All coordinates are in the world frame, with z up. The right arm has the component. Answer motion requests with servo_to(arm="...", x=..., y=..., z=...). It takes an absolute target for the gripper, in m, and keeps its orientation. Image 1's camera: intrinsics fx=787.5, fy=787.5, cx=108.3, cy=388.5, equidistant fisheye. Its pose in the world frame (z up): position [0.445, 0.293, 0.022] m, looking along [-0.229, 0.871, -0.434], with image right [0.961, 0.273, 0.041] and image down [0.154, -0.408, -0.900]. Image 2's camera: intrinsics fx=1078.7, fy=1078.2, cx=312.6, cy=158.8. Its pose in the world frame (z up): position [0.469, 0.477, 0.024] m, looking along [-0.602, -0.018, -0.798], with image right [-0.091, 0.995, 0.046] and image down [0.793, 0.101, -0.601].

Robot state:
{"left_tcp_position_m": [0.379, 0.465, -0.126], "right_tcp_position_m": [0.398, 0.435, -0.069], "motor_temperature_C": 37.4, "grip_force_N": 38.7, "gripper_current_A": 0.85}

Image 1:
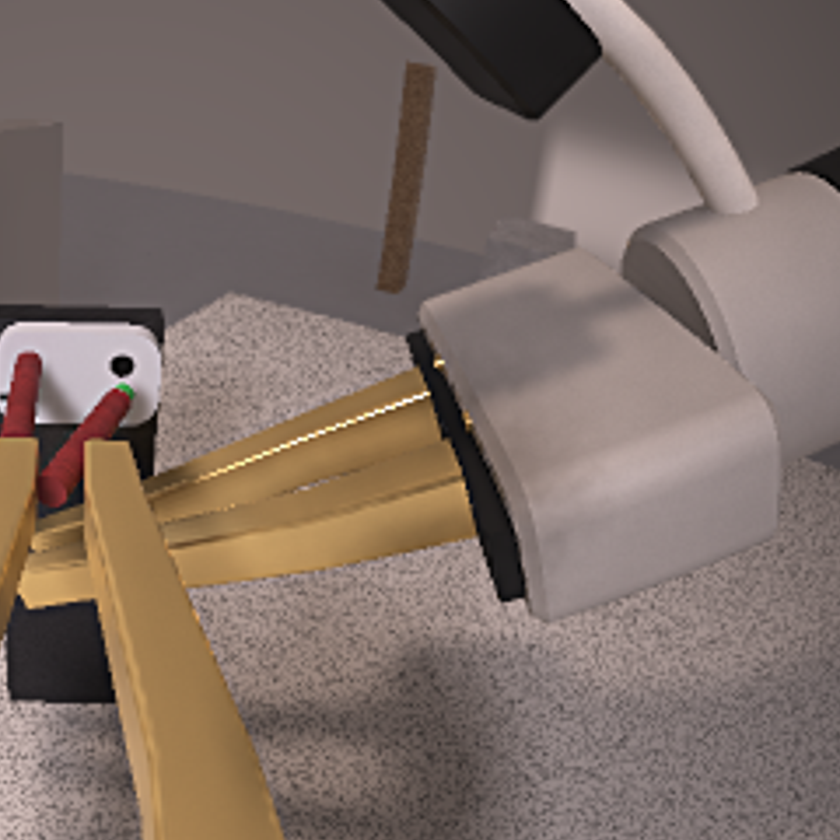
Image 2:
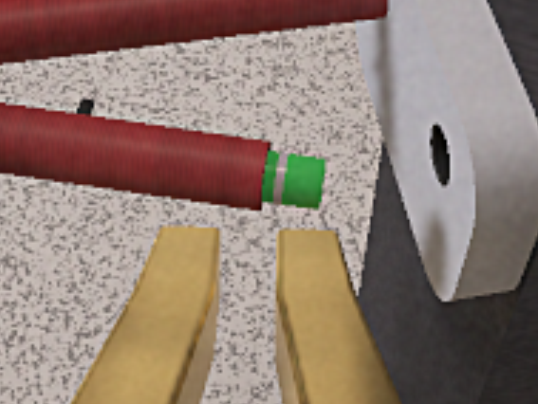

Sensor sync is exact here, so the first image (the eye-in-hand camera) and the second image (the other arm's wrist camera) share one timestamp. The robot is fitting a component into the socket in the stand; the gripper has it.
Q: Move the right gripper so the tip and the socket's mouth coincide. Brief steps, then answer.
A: Now at [0.398, 0.435, -0.069]
Move by [-0.004, 0.012, 0.002]
x: 0.398 - 0.004 = 0.394
y: 0.435 + 0.012 = 0.447
z: -0.069 + 0.002 = -0.067
Answer: servo_to(arm="right", x=0.394, y=0.447, z=-0.067)
